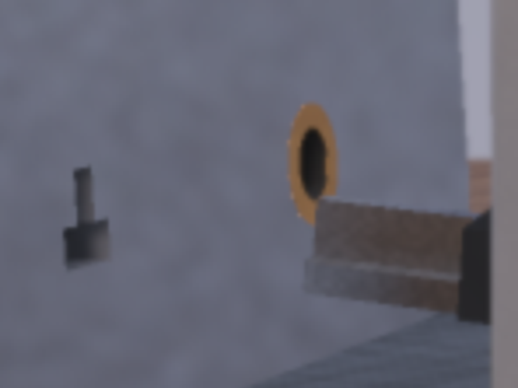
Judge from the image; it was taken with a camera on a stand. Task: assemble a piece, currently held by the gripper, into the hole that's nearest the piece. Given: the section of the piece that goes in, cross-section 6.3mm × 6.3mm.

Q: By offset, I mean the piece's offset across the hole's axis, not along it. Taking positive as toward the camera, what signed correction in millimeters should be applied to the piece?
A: +2 mm
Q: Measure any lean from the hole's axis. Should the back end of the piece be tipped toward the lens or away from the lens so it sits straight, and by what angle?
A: Toward the lens, 9°
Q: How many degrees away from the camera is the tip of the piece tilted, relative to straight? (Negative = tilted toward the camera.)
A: -9°
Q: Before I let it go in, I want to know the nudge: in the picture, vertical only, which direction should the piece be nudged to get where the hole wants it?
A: Up
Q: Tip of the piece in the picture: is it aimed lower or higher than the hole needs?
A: higher
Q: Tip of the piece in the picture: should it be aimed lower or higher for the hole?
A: lower
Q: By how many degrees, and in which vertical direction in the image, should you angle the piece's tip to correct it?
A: 7° down
